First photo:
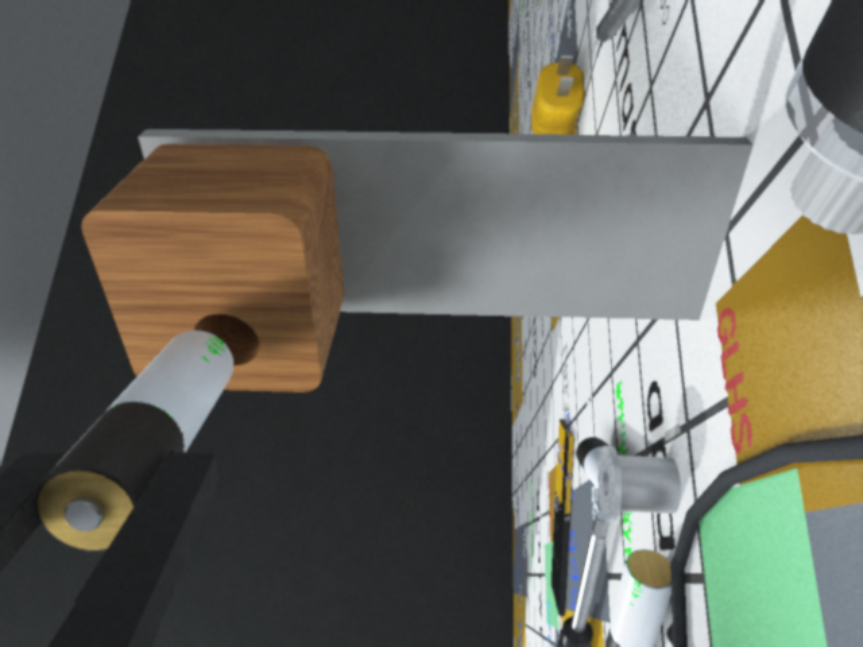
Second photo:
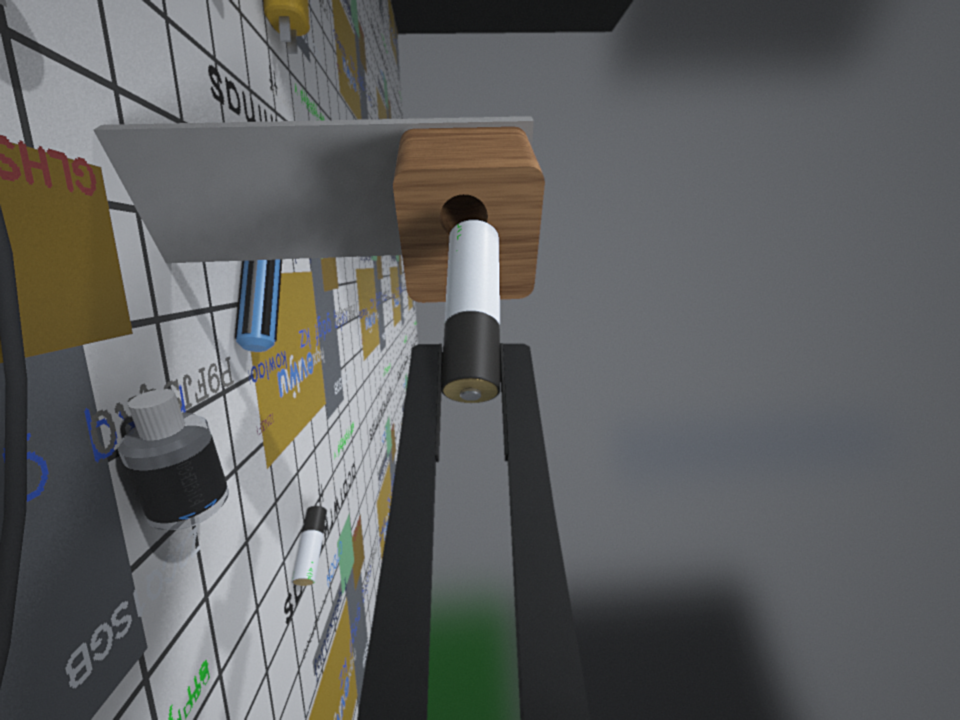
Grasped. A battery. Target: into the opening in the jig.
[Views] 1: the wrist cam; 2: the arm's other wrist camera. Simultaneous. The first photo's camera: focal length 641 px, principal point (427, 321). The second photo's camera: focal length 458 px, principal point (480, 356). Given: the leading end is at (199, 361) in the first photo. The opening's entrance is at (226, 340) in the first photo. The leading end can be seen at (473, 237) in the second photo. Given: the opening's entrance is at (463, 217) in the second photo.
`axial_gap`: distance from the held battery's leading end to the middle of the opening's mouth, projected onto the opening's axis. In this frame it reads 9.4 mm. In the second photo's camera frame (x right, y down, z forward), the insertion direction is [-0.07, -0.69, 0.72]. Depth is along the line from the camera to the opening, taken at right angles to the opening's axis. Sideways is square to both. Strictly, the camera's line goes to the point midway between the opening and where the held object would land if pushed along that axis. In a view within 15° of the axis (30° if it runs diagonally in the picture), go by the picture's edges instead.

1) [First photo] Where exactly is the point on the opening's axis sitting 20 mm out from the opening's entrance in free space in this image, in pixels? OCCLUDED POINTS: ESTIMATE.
(195, 403)
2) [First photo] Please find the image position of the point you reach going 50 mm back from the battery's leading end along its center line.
(86, 511)
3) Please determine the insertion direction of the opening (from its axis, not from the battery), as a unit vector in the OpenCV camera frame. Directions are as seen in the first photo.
[0.05, -0.59, 0.80]
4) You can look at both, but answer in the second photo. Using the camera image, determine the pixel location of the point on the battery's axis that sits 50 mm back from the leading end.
(470, 391)
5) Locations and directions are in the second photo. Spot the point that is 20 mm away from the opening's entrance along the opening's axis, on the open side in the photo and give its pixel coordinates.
(467, 251)
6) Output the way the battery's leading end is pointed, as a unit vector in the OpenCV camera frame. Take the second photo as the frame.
[0.01, -0.86, 0.51]
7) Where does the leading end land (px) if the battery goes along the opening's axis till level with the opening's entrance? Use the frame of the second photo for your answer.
(472, 222)
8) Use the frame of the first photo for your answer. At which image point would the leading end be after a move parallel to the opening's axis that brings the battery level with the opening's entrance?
(213, 334)
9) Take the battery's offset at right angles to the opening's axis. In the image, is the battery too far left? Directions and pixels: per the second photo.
No
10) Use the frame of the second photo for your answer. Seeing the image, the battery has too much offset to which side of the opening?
The right
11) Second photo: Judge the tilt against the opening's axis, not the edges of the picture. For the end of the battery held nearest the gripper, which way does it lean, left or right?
left
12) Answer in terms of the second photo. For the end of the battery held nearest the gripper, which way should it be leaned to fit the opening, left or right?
right
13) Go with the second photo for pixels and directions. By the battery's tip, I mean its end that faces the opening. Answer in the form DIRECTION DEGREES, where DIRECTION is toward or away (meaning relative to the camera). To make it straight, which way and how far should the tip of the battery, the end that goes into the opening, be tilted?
away 16
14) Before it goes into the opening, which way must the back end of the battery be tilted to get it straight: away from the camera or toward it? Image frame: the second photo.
The back end must be tilted 16° toward the camera.
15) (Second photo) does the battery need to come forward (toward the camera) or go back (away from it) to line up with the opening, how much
forward, 1.9 mm
